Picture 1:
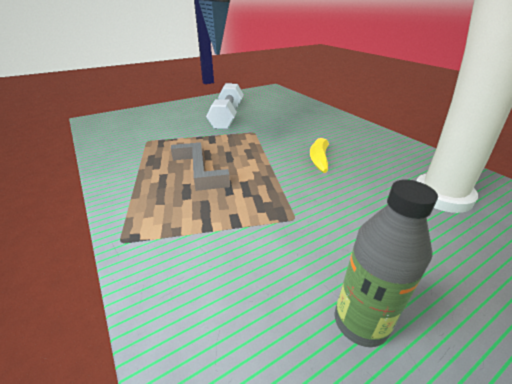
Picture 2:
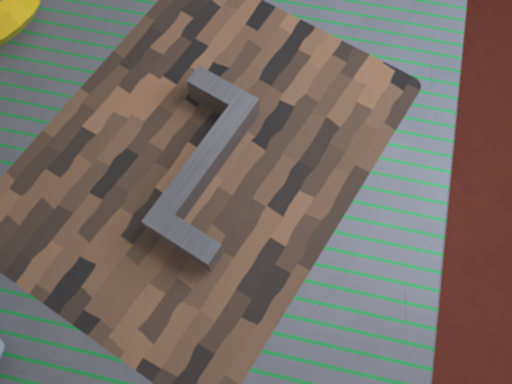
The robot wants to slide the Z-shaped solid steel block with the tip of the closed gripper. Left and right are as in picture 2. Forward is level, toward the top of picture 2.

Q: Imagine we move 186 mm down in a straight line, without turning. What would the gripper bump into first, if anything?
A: Nothing
